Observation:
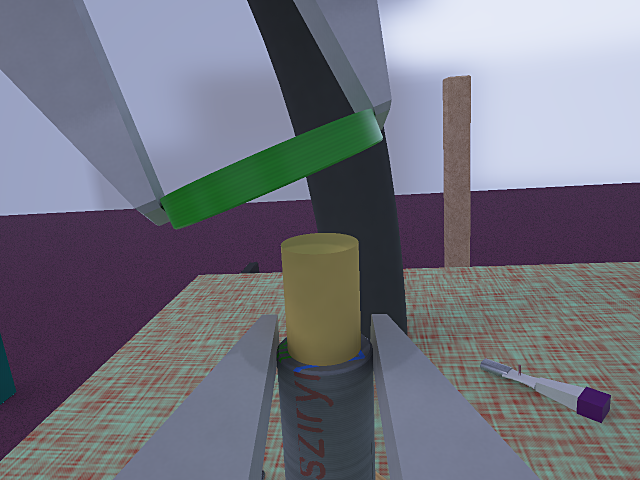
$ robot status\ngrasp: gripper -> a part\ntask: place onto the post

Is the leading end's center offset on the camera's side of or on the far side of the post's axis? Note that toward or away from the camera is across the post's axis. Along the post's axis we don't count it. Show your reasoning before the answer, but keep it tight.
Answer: Leading end at [279, 183], post at [319, 242]
Gap along the axis ≈ 15.1 mm
Pushed straight on, it lands at [285, 266]
Its miss has a component of 21.6 px towards the camera
Scale that way ≈ 1.5 px/mm
Offset = 21.6 / 1.5 = 14.4 mm
=> camera's side

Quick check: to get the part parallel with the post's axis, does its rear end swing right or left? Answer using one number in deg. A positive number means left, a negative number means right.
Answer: -20

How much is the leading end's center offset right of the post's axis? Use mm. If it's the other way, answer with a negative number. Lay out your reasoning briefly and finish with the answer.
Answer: Leading end at [279, 183], post at [319, 242]
Gap along the axis ≈ 15.1 mm
Pushed straight on, it lands at [285, 266]
Its miss has a component of 35.3 px left
Scale that way ≈ 5.11 px/mm
Offset = 35.3 / 5.11 = 6.9 mm
=> -6.9

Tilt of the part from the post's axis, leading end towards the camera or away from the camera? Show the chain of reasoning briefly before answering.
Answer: If it were straight, the part would be seen about 82° from end-on
It's seen about 88° from end-on
Its rear end leans 88 - 82 = 6° away from the camera, so its leading end points towards the camera
=> towards
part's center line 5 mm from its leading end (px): [268, 156]
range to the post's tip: 9.6 cm
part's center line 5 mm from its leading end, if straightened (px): [278, 154]
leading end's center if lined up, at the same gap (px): [316, 171]
